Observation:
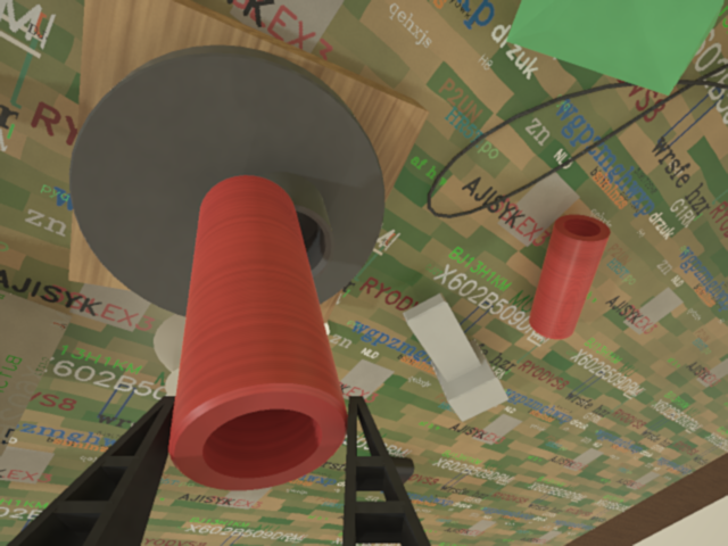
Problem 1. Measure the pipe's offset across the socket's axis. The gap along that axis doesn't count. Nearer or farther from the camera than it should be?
nearer
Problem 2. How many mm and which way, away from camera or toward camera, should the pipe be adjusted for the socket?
17.4 mm away from the camera.
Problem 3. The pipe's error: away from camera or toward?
Toward the camera.
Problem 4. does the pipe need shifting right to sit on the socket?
yes
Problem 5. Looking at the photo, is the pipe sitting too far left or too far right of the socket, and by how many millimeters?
Too far left, 12.3 mm
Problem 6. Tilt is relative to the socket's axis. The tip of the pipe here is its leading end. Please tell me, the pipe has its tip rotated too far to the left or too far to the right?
Too far to the left.
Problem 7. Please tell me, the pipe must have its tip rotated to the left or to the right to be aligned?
To the right.
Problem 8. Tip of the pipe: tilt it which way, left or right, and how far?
2° to the right
